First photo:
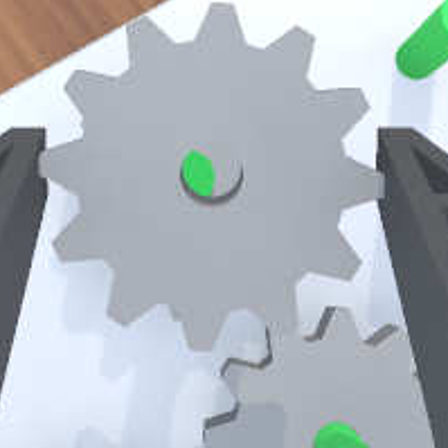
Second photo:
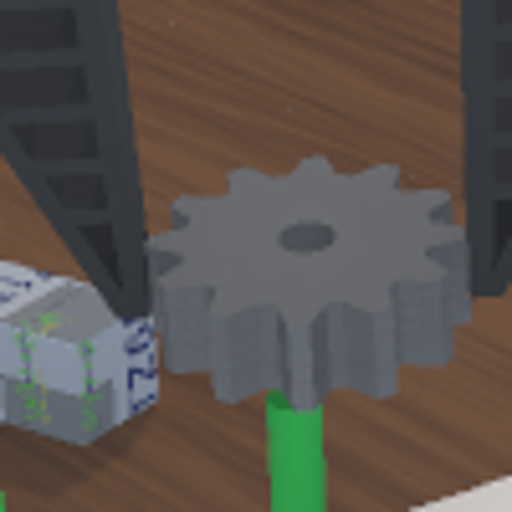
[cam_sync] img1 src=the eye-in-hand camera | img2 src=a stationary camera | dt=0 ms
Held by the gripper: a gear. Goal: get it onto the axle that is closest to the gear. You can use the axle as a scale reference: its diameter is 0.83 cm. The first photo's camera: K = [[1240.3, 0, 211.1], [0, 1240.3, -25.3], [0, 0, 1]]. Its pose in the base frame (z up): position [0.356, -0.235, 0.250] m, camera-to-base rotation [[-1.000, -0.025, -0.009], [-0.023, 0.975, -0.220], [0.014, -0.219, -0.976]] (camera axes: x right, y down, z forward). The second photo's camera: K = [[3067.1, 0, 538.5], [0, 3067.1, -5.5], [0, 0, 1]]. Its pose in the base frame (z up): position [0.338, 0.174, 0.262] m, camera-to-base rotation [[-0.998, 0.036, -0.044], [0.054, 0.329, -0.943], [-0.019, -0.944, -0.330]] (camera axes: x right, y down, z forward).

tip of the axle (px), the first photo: (188, 177)
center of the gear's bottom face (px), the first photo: (211, 167)
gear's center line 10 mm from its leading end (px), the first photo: (211, 172)
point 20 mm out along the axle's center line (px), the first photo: (188, 168)
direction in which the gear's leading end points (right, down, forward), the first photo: [0.00, 0.09, 1.00]
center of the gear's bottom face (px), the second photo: (312, 320)
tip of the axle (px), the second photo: (293, 397)
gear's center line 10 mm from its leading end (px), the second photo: (308, 264)
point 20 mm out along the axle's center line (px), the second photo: (287, 277)
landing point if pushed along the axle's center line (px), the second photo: (316, 394)
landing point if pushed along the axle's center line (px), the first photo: (210, 172)

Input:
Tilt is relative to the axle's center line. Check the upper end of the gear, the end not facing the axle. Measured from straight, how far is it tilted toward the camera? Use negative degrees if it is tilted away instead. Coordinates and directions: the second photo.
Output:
8°

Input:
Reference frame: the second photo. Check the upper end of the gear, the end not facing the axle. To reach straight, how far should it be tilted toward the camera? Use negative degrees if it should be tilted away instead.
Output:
-8°

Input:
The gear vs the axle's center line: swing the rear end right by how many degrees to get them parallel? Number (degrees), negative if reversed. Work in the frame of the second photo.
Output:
1

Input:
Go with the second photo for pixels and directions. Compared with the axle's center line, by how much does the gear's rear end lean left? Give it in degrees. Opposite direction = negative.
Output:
1

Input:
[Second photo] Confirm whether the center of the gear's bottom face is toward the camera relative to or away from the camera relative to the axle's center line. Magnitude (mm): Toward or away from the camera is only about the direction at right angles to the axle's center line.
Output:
away, 0.6 mm

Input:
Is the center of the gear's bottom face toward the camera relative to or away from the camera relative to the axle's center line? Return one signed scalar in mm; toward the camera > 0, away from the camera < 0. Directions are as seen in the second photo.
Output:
-0.6

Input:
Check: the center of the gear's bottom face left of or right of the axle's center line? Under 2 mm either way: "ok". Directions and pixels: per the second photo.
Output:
right

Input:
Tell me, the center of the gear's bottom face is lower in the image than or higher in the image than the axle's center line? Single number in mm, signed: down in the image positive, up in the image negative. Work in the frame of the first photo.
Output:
-0.7

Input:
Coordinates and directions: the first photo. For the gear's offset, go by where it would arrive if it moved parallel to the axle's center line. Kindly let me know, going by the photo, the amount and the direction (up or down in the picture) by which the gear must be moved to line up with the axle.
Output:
Down, 0.7 mm
